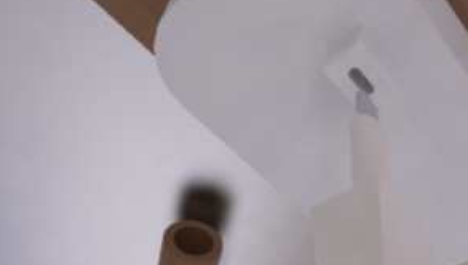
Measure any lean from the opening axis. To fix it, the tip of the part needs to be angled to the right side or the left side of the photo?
It needs to be angled to the right side.
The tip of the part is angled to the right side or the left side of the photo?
It is angled to the left side.
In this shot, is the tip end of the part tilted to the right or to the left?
It's tilted to the left.
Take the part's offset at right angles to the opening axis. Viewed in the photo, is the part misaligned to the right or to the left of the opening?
Right
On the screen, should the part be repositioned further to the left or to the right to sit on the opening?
It should be repositioned further to the left.
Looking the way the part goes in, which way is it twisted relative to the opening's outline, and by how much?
Clockwise, 6.9°
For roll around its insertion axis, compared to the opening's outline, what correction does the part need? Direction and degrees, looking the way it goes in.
Counterclockwise 6.9°
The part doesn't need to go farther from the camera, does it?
No, it doesn't.
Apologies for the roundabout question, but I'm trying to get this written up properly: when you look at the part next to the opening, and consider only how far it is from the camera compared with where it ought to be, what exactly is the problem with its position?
It's too far from the camera
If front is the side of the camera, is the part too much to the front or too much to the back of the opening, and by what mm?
Too much to the back, 1.0 mm.
